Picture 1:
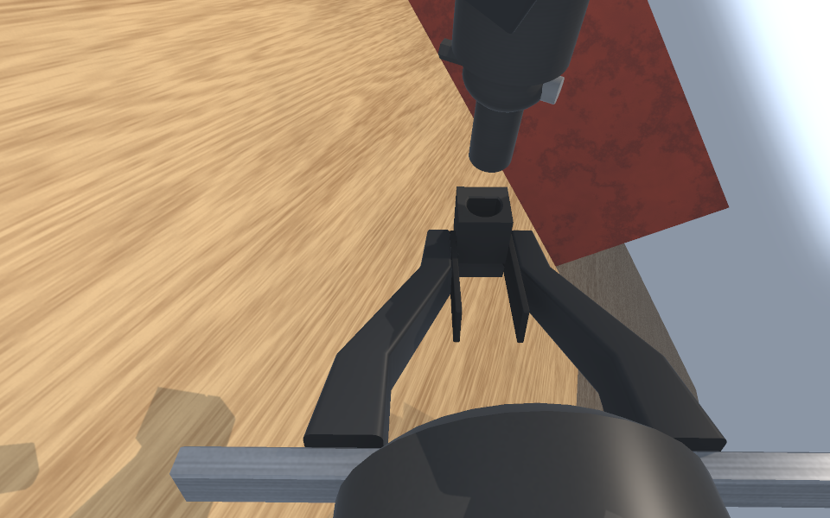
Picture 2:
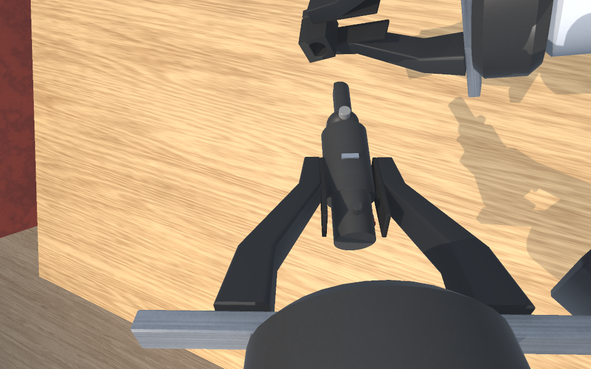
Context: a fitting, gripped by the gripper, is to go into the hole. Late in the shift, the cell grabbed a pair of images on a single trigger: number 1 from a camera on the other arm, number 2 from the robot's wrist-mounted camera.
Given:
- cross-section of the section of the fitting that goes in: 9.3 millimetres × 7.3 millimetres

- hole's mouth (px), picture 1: (484, 203)
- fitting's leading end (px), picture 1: (489, 157)
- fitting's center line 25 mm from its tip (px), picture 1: (509, 56)
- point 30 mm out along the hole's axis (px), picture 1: (497, 105)
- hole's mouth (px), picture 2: (317, 50)
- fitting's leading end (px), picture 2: (338, 88)
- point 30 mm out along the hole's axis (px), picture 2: (311, 99)
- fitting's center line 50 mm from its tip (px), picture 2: (348, 183)
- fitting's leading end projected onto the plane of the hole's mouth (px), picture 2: (342, 47)
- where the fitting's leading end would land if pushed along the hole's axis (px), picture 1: (479, 237)

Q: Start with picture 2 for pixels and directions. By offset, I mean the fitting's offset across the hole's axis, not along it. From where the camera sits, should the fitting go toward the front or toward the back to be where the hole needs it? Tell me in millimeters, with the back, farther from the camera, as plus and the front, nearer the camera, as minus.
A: +3.4 mm

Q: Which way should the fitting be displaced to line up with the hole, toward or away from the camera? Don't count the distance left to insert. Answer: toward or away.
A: away

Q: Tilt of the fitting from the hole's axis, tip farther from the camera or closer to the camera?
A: farther

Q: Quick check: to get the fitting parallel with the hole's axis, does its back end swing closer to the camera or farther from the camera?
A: farther

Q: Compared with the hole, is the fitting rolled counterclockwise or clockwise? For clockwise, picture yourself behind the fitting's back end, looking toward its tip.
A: clockwise

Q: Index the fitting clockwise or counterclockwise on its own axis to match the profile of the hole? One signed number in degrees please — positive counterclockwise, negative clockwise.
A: 24.8

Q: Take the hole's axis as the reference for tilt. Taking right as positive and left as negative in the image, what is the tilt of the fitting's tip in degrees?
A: -7.9°

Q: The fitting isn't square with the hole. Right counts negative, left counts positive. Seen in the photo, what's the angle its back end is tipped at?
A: -7.9°

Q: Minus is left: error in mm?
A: 12.2 mm

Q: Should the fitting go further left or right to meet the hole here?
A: left

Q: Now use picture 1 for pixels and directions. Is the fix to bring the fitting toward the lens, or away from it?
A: Away from the lens, 12.7 mm.
